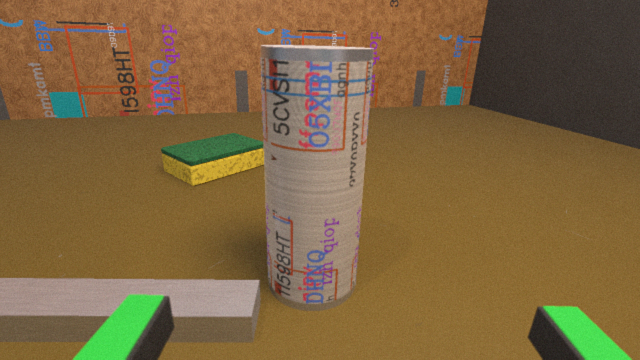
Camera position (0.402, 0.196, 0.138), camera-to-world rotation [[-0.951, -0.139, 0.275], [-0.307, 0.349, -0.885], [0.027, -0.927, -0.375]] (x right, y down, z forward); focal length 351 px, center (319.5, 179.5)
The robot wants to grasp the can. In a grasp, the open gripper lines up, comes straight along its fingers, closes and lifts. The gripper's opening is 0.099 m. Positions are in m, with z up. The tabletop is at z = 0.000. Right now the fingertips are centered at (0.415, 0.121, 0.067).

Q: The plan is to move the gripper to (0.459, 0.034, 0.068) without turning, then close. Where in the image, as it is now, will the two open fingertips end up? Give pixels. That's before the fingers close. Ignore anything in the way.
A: (213, 177) and (400, 183)

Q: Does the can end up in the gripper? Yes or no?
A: Yes

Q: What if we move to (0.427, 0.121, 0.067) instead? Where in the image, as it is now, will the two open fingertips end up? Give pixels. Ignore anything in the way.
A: (137, 301) and (484, 311)

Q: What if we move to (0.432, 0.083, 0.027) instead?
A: (211, 315) and (443, 322)
